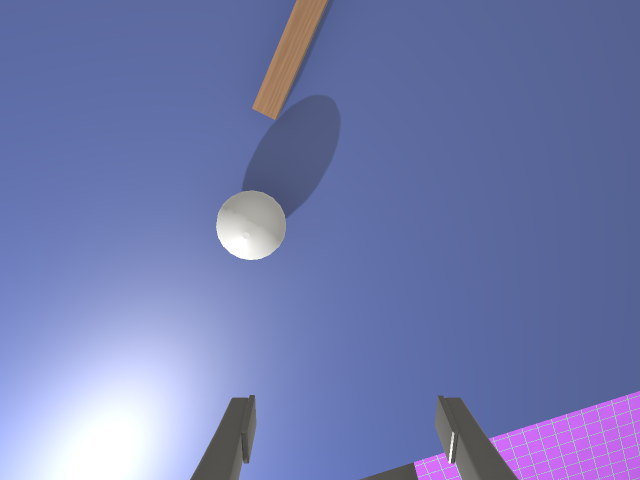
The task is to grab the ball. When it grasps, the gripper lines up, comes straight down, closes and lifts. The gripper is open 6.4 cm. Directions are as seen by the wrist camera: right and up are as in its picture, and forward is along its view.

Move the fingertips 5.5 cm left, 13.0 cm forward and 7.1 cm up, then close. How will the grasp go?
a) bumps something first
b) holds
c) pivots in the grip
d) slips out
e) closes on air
b

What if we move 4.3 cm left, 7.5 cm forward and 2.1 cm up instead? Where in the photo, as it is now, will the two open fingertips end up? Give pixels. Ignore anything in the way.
[195, 313] and [315, 313]

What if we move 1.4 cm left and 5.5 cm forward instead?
[243, 364] and [375, 364]

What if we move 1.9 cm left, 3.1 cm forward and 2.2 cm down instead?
[222, 431] and [372, 431]

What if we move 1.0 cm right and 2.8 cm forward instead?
[290, 382] and [441, 382]
